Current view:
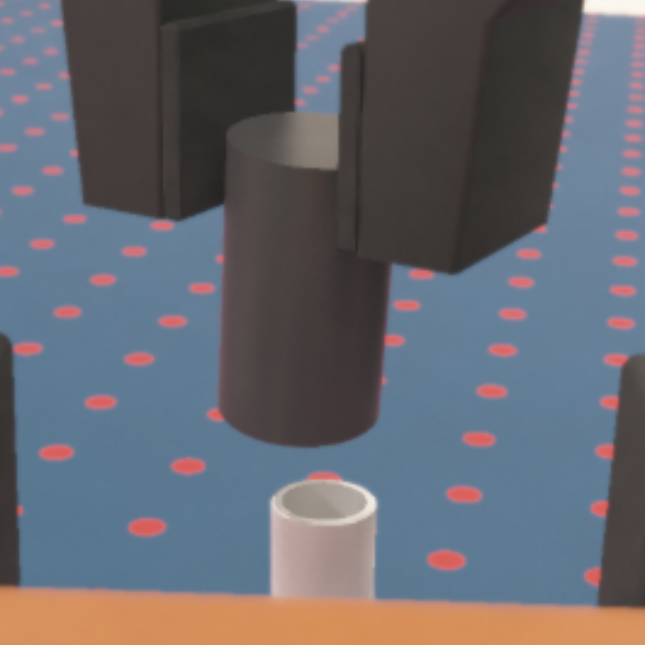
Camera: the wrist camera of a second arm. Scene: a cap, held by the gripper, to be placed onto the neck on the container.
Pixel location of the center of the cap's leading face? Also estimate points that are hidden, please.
(298, 409)

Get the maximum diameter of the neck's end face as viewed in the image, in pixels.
104 px

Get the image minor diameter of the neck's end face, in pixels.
45 px

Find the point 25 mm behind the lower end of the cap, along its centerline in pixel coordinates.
(313, 166)

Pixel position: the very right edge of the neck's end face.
(376, 501)

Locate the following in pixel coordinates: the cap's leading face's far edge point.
(300, 373)

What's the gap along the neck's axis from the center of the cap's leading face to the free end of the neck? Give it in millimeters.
8 mm

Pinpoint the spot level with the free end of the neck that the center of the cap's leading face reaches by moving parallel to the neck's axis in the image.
(297, 480)

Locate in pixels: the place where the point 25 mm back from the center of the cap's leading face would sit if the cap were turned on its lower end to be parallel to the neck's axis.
(302, 158)

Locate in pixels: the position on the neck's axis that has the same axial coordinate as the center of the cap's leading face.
(325, 428)

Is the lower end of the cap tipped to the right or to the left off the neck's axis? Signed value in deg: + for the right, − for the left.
-2

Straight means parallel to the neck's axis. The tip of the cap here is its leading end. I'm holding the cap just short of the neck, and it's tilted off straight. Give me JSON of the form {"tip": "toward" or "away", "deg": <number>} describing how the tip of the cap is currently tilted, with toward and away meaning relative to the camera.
{"tip": "away", "deg": 5}

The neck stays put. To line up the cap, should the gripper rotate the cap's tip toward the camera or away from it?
Rotate the tip 5° toward the camera.

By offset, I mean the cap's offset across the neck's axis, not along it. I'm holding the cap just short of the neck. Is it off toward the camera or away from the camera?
It's off away from the camera.

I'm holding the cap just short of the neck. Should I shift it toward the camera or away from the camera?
I should shift it toward the camera.
